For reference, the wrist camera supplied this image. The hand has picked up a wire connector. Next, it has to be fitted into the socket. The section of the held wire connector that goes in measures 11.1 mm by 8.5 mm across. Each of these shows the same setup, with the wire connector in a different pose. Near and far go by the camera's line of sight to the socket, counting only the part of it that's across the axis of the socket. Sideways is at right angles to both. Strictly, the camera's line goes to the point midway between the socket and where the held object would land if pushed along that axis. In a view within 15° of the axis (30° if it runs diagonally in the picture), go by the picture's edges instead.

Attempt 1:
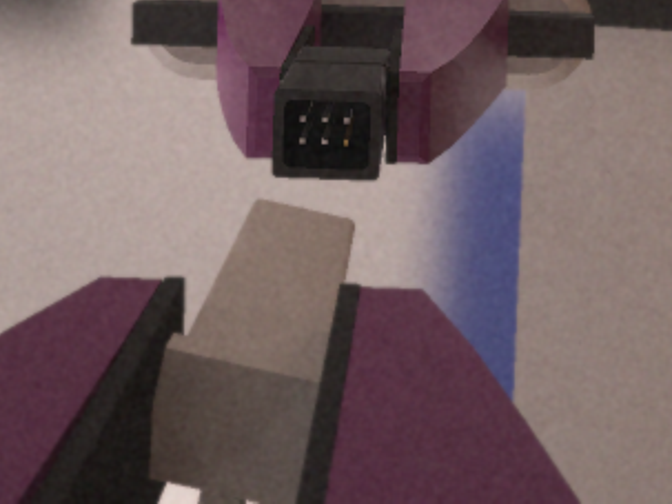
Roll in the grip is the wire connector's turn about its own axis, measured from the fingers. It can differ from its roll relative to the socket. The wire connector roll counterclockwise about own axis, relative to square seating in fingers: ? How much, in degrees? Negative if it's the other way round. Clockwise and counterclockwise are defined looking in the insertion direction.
-10.6

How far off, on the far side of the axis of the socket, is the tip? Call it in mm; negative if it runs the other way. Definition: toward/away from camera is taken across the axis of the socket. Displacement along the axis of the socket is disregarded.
+3

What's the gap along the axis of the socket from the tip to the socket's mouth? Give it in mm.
26 mm

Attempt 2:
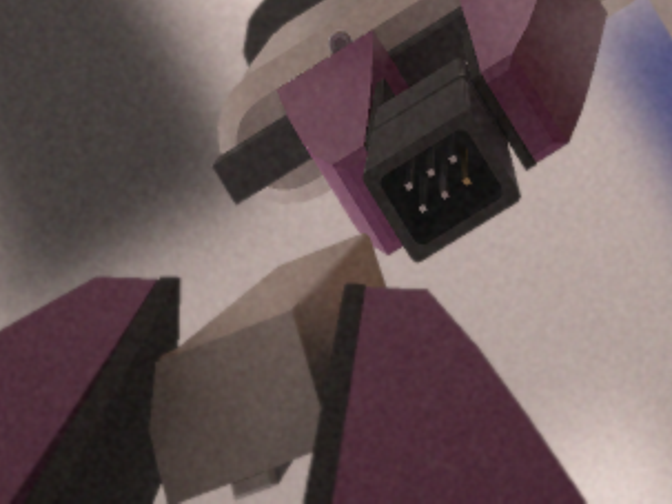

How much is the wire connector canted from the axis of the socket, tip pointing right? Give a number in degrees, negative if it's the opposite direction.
+9.2

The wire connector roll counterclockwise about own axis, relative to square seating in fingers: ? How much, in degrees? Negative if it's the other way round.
+23.0

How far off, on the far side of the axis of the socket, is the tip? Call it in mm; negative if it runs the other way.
+9

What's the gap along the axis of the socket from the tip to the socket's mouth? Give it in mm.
8 mm

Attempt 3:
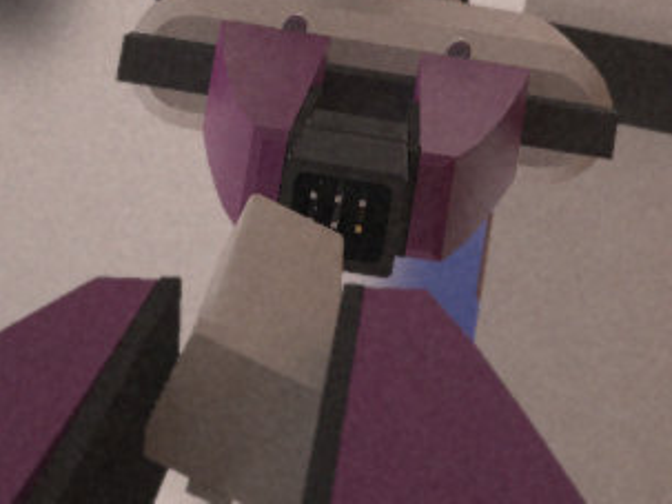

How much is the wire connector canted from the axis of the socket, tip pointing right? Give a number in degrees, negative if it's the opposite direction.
-4.1

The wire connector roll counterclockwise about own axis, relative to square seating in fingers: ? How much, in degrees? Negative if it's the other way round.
-25.3

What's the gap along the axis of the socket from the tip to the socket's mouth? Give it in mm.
11 mm

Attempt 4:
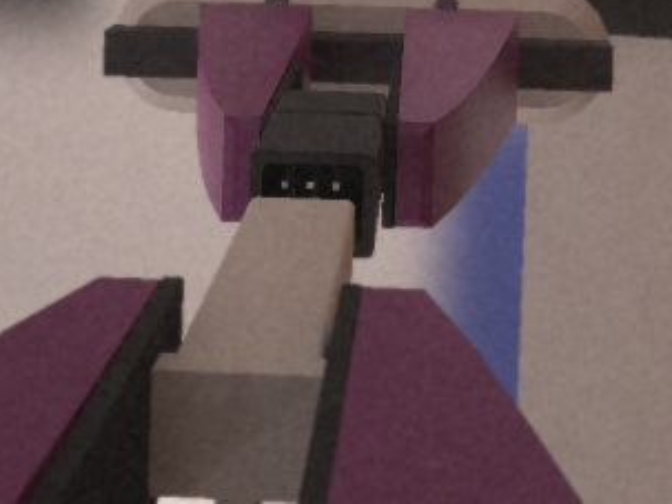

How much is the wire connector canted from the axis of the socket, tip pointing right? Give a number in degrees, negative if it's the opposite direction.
0.0

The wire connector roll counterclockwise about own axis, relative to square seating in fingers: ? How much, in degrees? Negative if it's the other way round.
0.0

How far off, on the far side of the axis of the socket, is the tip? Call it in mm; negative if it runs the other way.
0

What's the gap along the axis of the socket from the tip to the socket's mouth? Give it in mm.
8 mm

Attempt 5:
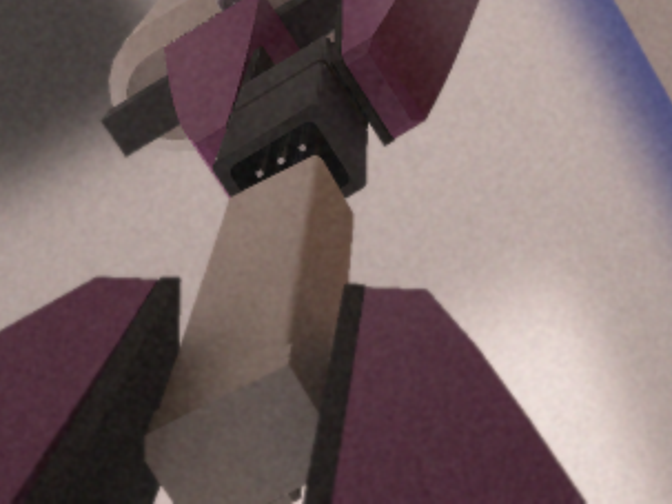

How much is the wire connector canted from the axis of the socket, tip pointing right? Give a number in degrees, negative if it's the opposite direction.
+0.9

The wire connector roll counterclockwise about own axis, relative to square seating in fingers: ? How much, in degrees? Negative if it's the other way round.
+29.3

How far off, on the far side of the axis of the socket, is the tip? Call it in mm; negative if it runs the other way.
-2

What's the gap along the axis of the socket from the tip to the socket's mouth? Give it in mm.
11 mm

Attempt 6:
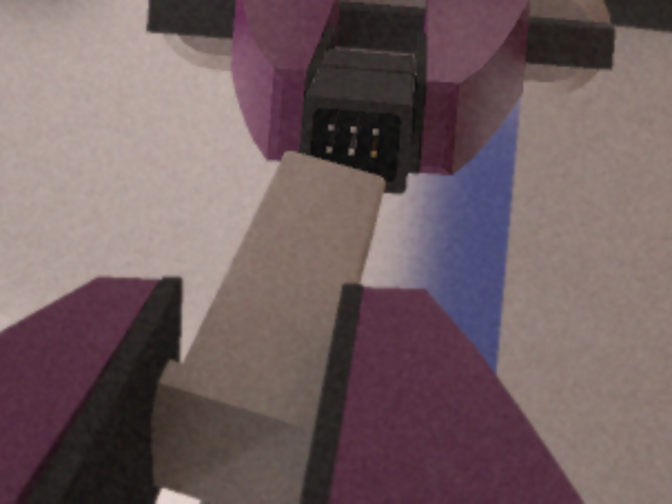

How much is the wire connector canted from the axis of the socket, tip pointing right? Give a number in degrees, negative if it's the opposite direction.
+3.5

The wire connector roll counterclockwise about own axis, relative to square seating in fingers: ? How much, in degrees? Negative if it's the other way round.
-11.3

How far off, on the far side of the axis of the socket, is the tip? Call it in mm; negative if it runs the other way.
-4

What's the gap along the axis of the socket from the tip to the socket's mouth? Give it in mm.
24 mm

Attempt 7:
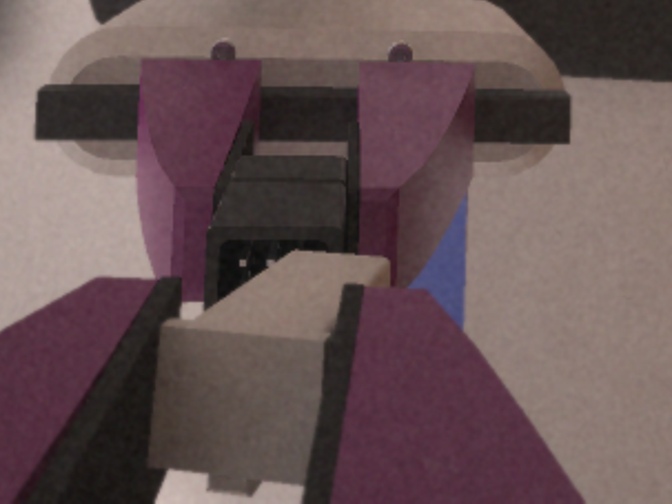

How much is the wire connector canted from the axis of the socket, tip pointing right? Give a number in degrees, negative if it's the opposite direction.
+14.1

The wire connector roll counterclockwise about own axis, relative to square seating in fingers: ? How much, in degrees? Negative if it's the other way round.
-0.4

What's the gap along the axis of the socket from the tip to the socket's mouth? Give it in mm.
3 mm

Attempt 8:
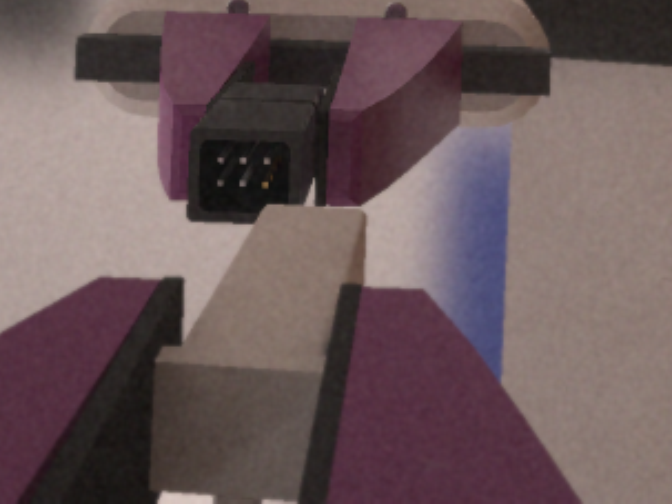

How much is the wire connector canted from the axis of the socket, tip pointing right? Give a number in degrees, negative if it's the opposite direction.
+2.5

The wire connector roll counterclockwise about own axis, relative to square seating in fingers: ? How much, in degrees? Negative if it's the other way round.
0.0

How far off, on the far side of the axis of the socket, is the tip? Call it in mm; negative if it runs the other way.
-5

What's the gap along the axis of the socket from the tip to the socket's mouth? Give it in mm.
21 mm
